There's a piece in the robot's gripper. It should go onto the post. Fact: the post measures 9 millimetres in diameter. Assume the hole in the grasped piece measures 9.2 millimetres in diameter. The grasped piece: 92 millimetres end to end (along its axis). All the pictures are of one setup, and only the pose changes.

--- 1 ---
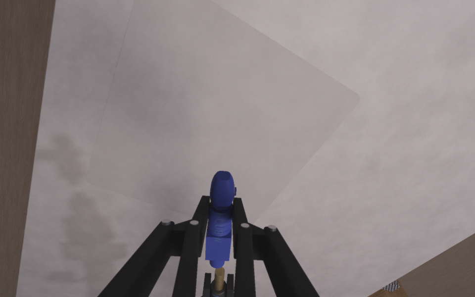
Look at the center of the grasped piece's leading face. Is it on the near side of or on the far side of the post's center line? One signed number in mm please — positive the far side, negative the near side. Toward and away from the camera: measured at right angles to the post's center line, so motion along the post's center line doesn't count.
0

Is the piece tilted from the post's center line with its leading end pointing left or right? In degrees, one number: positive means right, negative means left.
0

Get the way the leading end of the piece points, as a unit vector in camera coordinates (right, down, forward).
[-0.09, 0.87, 0.49]

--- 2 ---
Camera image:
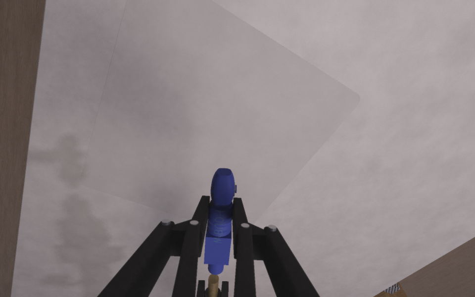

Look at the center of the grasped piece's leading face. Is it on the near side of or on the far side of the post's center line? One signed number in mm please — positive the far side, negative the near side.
2

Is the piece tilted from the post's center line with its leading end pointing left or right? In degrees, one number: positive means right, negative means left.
-1

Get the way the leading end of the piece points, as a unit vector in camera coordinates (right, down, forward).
[-0.10, 0.92, 0.38]

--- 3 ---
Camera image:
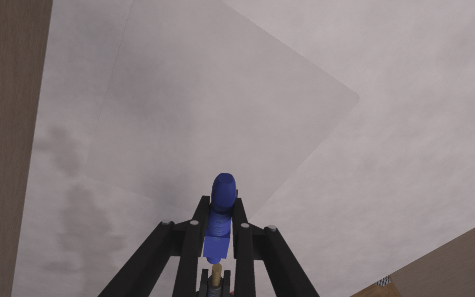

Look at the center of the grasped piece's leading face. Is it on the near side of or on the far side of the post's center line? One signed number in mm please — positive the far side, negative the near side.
0

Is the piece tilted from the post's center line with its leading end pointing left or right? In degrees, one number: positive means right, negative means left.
-2

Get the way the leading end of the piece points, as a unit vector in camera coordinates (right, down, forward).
[-0.14, 0.83, 0.54]

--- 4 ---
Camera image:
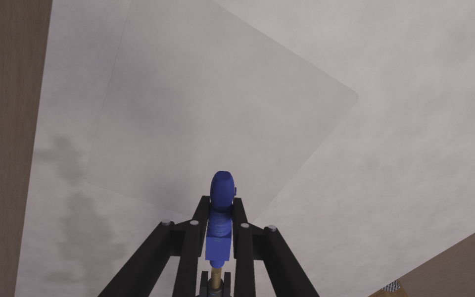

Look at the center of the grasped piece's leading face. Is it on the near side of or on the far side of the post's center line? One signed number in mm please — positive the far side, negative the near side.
0

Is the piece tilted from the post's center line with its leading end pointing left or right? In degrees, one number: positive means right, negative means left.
0

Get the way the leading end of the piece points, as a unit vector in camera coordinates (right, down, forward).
[-0.09, 0.87, 0.49]

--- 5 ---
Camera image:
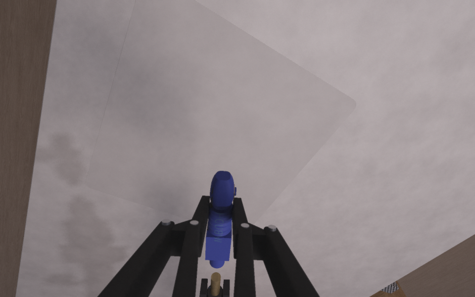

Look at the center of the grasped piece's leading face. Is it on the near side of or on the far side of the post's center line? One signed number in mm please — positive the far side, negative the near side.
0

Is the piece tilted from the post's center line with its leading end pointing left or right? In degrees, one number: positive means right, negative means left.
0

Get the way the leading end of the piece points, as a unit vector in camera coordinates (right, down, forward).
[-0.09, 0.87, 0.49]

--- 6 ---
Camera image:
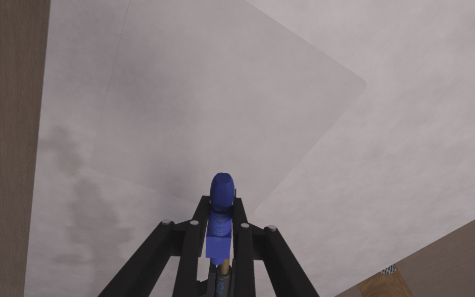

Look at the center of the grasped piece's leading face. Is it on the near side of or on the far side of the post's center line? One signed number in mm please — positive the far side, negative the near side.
-6

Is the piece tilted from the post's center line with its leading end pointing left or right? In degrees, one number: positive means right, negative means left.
0

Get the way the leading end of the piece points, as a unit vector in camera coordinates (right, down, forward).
[-0.09, 0.84, 0.54]

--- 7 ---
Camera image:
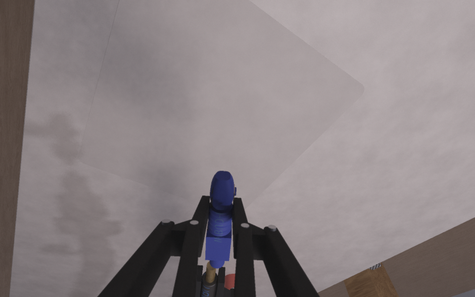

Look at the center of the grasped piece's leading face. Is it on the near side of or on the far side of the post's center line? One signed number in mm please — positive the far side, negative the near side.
-2

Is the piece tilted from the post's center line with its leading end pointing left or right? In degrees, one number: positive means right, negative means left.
3

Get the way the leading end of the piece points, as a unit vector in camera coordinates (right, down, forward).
[-0.09, 0.87, 0.49]

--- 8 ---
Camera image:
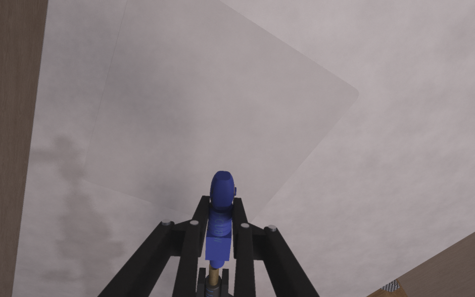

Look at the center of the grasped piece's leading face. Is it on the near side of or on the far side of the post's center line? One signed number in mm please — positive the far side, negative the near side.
1

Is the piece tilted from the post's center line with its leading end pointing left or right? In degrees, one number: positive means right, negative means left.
0

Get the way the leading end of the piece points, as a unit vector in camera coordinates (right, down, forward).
[-0.09, 0.87, 0.49]
